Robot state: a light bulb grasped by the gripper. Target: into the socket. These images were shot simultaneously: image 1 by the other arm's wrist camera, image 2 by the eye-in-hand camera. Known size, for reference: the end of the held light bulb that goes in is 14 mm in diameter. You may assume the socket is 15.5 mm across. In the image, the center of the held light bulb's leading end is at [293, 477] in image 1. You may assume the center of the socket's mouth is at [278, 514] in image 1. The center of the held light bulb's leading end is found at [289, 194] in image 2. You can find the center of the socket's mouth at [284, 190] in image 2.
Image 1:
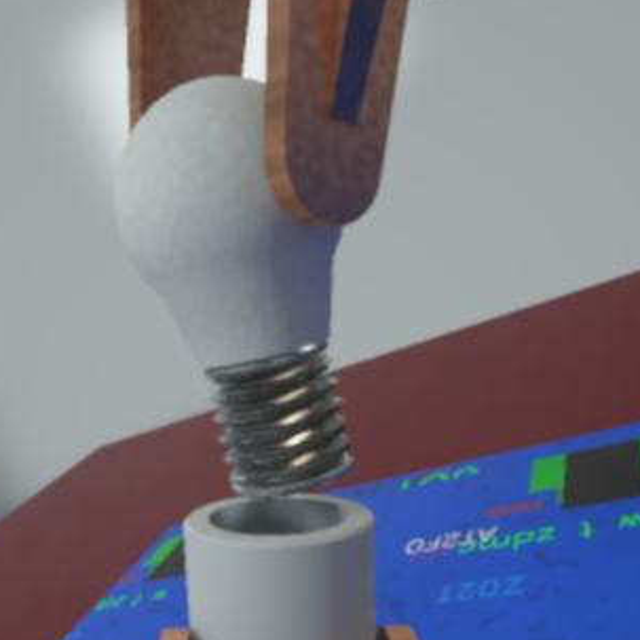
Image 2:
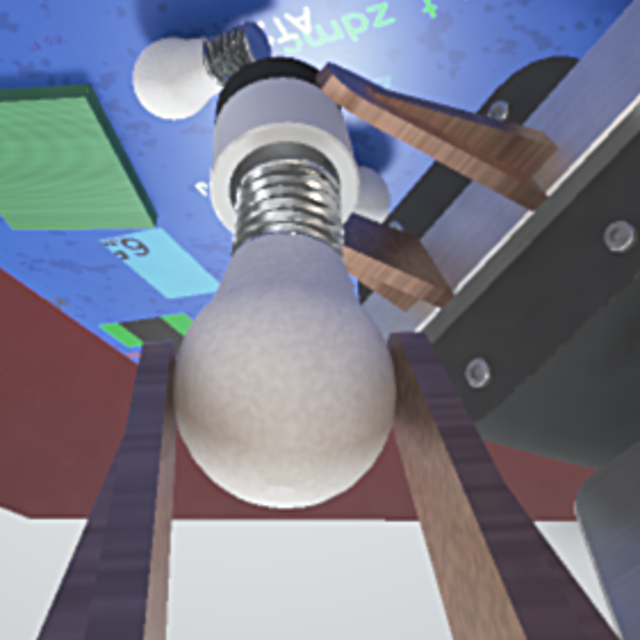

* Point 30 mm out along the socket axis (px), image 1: [268, 228]
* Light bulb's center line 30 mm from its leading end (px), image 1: [228, 193]
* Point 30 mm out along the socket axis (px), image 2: [299, 346]
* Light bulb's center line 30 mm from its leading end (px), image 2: [283, 396]
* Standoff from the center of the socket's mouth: 3.9 mm
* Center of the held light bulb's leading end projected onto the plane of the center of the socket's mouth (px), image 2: [287, 178]
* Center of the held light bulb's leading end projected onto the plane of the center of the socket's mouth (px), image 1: [294, 512]
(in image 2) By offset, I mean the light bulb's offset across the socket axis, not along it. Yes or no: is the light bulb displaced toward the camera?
Yes
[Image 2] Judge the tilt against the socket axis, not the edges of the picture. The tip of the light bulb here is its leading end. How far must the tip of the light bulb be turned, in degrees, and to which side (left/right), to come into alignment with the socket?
5.2 degrees, left
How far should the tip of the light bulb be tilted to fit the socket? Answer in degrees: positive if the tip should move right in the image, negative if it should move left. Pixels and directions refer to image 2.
-5.2°
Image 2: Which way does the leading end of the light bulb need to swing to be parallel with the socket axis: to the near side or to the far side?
Far side
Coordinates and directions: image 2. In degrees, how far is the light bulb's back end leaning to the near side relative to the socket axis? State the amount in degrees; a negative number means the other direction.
-10.1
